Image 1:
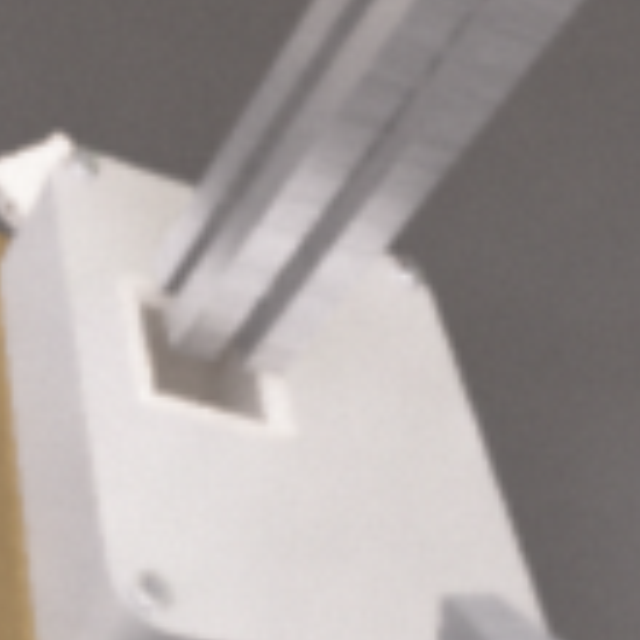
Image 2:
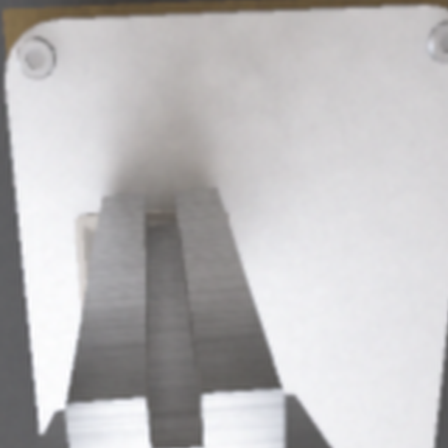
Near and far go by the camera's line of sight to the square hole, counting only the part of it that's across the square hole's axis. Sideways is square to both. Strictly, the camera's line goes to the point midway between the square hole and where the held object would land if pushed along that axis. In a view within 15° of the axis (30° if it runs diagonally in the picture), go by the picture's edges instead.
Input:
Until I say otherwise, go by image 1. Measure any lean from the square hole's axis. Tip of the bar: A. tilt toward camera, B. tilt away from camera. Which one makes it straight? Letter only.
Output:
A
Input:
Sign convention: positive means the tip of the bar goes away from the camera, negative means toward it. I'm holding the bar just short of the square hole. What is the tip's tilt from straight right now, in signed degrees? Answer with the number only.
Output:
3
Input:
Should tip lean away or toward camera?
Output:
toward
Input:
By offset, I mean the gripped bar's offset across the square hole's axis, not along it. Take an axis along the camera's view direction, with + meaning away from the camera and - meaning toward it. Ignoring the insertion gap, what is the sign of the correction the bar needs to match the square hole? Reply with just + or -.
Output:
-
